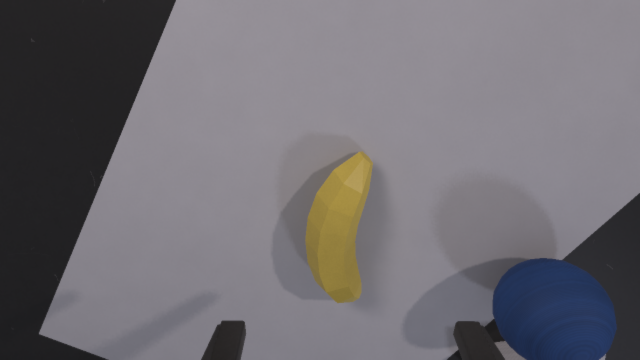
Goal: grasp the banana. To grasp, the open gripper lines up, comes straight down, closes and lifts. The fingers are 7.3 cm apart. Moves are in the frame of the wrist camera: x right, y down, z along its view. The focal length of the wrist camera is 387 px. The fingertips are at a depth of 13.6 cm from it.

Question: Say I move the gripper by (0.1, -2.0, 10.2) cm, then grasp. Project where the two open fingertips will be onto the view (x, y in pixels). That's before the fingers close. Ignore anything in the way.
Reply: (279, 230) and (398, 231)

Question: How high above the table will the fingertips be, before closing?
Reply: 0.2 cm

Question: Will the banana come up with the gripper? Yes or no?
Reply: Yes
